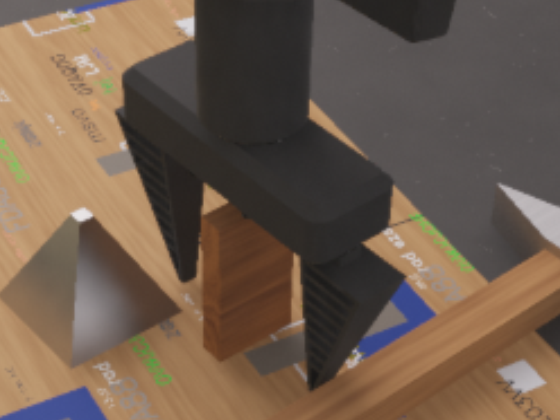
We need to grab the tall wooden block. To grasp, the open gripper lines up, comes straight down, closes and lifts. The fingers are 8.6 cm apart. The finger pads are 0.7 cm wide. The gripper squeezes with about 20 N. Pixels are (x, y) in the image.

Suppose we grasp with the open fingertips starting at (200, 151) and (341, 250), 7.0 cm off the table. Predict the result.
It's held firmly, and lifts cleanly.
